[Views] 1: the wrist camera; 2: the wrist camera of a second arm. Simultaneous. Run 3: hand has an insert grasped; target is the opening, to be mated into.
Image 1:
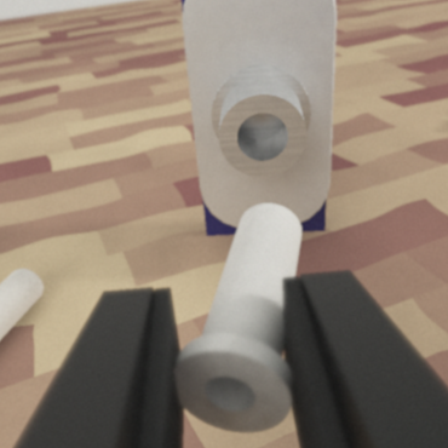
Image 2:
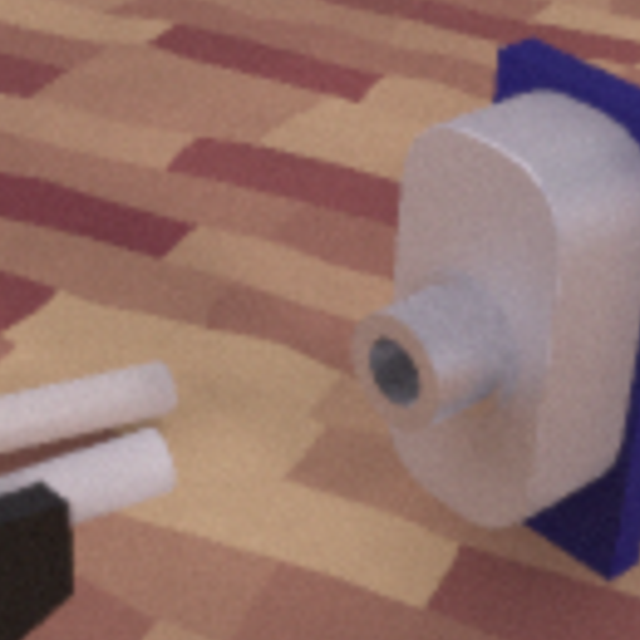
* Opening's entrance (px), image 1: (262, 137)
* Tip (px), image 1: (270, 230)
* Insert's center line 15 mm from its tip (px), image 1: (250, 310)
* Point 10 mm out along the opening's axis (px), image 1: (264, 159)
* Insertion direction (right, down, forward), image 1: [0.05, -0.53, 0.85]
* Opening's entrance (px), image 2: (394, 372)
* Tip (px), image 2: (159, 460)
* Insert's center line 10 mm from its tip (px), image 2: (83, 485)
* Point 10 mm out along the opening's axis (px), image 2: (337, 399)
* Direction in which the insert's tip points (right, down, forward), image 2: [0.83, -0.27, 0.49]
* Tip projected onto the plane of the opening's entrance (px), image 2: (395, 352)
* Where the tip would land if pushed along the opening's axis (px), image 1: (261, 121)

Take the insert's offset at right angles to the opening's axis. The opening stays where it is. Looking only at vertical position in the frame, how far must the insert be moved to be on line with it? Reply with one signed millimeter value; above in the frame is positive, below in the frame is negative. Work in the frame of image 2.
-2.4 mm

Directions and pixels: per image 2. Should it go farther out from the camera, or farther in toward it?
Farther out from the camera, 2.1 mm.

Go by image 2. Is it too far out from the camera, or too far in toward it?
Too far in toward the camera, 2.1 mm.

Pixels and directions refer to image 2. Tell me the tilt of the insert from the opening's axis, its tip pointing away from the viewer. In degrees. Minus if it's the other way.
-9
